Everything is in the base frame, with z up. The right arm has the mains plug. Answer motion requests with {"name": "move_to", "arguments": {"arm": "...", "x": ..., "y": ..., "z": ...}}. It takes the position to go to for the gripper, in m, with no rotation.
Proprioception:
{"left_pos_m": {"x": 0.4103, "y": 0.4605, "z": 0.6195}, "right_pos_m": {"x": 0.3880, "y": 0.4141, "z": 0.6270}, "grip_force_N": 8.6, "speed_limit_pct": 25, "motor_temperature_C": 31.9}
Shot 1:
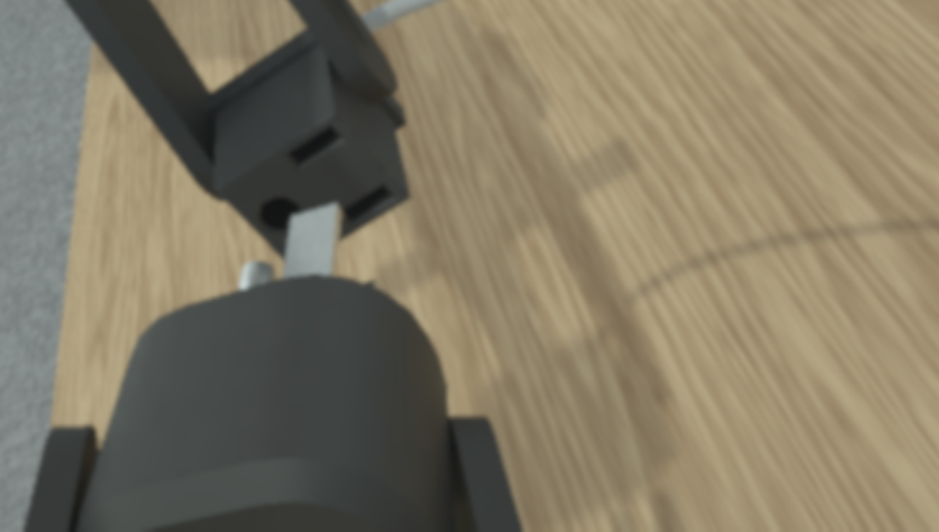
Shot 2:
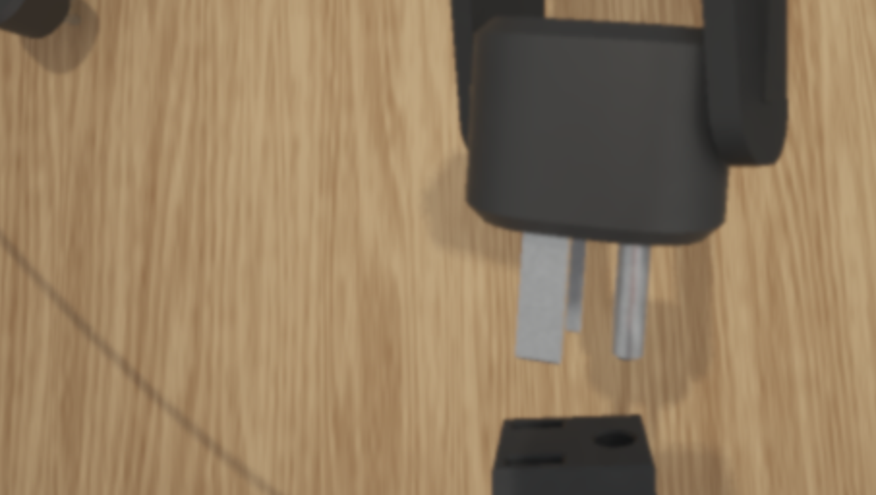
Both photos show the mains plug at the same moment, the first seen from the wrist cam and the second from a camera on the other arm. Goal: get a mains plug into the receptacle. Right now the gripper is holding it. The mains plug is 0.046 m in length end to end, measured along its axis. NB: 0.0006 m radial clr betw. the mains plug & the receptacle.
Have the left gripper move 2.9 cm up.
{"name": "move_to", "arguments": {"arm": "left", "x": 0.4103, "y": 0.4605, "z": 0.6485}}
